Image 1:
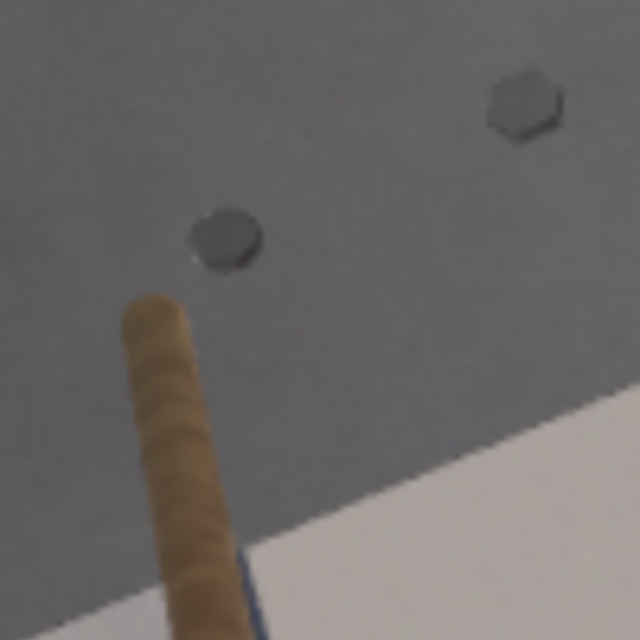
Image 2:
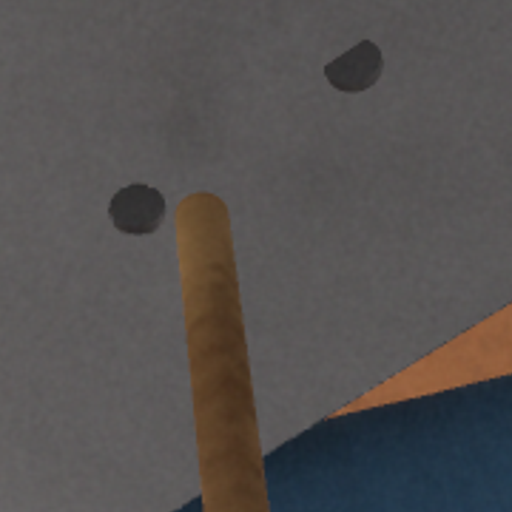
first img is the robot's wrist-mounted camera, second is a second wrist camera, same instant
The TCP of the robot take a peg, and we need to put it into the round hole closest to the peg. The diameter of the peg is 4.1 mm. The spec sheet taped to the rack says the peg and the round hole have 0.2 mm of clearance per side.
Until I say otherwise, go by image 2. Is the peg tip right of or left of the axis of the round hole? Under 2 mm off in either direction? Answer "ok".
right
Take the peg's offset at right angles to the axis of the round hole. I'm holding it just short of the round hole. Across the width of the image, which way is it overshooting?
To the right.
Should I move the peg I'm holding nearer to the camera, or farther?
I should move it farther.
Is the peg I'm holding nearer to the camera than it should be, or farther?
It's nearer than it should be.
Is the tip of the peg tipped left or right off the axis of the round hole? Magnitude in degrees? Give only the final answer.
right, 1°
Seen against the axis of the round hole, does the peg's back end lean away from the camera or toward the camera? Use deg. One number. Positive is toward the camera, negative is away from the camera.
-4
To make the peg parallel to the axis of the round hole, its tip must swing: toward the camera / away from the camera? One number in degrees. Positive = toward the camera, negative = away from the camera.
-4
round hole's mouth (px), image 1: (225, 241)
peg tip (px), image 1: (153, 324)
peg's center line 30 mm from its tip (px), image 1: (199, 570)
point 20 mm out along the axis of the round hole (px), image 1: (253, 405)
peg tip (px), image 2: (201, 215)
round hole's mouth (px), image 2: (138, 210)
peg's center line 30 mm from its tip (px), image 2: (229, 455)
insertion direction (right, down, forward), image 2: [-0.01, -0.51, 0.86]
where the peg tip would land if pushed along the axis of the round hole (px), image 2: (195, 176)
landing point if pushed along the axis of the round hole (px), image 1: (147, 271)
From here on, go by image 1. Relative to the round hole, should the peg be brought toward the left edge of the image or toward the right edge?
It should be brought toward the right edge.
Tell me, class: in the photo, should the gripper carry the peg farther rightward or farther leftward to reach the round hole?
It should carry it farther rightward.
